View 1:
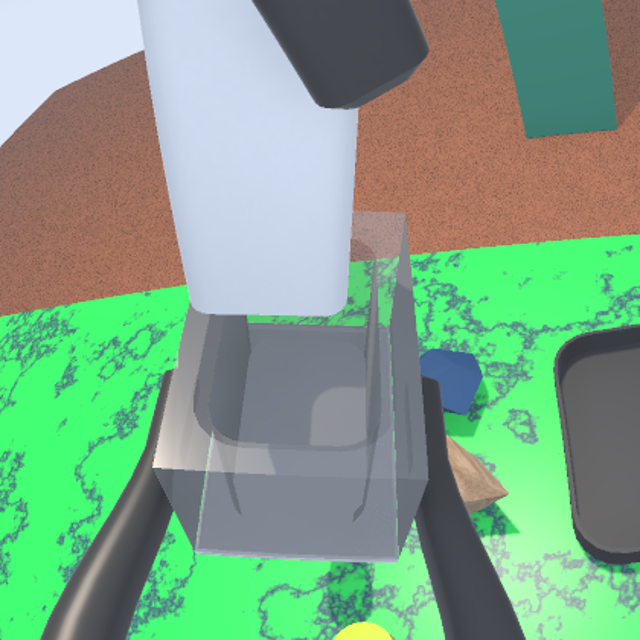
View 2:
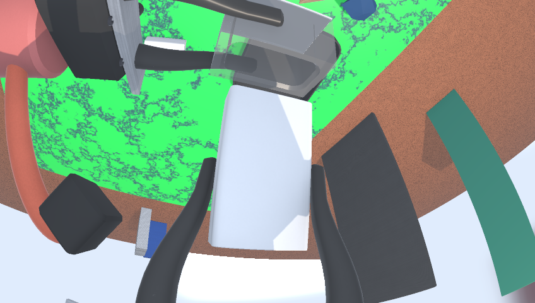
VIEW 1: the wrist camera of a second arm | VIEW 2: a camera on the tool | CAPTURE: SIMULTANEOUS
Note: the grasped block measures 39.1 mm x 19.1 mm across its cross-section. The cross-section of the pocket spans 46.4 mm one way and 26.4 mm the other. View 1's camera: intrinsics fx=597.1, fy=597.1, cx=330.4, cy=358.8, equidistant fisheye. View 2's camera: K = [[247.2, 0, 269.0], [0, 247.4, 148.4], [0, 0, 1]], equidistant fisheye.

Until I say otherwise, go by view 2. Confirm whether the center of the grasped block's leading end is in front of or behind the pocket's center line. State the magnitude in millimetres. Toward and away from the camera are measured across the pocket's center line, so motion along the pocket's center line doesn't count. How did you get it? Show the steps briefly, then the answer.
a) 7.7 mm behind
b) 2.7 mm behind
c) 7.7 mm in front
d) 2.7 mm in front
View 2: tip at (268, 102), pocket at (269, 69)
View 1: tip at (278, 214), pocket at (300, 316)
Let g be the gap along the axis, d the offset away from view 2's camera, and s the offset to the right in view 2
s ≈ 0.8 mm
In view 2 it looks 15.7 mm out along the axis: 0.81 g + 0.58 d = 15.7
In view 1 it looks -2.8 mm across the axis (right is positive): 0.97 d - 0.22 s = -2.8
Solving: g = 21.3 mm, d = -2.7 mm
So: d

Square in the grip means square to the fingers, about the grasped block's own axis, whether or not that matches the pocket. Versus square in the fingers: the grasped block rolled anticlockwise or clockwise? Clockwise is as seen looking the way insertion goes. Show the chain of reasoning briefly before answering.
Across its tip, its midline runs from (227, 93) to (305, 110)
Square in the fingers, that would run from (227, 100) to (309, 104)
So it's rolled about 20° clockwise
So: clockwise

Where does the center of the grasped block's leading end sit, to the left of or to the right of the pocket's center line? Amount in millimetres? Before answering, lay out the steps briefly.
Tip at (268, 102), pocket at (269, 69)
Gap along the axis ≈ 21.2 mm
Pushed straight in, it lands at (271, 66)
Its miss has a component of 1.6 px to the right
Scale that way ≈ 1.94 px/mm
Offset = 1.6 / 1.94 = 0.8 mm
So: 0.8 mm right

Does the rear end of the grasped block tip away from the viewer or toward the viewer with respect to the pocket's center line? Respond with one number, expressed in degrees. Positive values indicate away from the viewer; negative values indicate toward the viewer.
0
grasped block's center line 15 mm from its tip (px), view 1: (274, 121)
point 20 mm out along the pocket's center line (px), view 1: (298, 221)
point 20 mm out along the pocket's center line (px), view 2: (266, 102)
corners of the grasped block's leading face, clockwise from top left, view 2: (231, 83), (314, 102), (297, 117), (224, 102)
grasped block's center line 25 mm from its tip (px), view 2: (264, 152)
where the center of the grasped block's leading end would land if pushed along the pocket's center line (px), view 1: (283, 315)
